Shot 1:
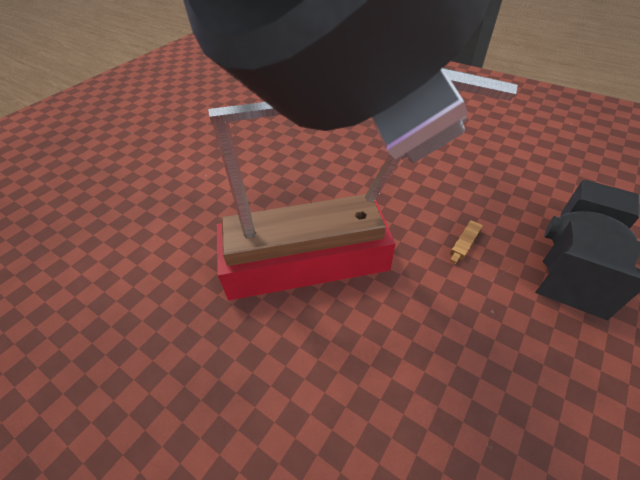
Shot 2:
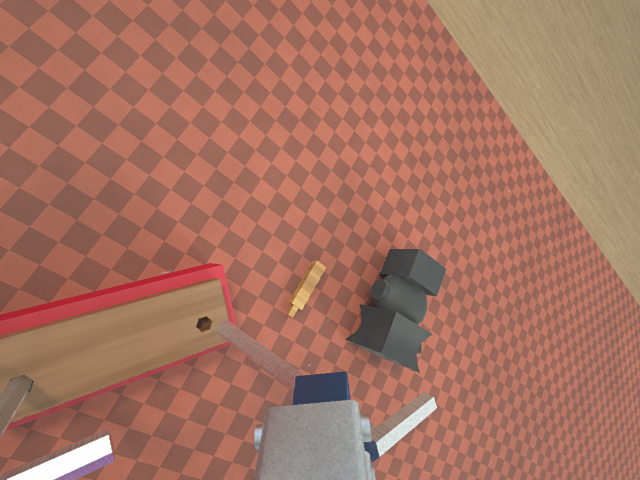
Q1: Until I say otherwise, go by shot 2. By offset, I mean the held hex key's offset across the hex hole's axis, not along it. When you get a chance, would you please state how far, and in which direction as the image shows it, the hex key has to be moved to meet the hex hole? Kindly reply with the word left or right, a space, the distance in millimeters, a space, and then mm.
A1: left 4.1 mm

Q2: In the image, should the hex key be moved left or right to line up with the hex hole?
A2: Left

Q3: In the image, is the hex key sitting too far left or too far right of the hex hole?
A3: Right

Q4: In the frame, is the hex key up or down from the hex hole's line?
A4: It's up from the line in the frame.

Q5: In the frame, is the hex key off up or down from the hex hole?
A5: up

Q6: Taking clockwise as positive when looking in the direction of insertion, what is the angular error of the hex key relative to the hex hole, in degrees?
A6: 11.2°

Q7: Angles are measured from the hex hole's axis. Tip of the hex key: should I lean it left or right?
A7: Right.

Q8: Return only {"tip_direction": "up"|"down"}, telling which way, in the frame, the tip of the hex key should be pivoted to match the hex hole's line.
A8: {"tip_direction": "down"}

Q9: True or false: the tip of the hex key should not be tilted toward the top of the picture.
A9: True
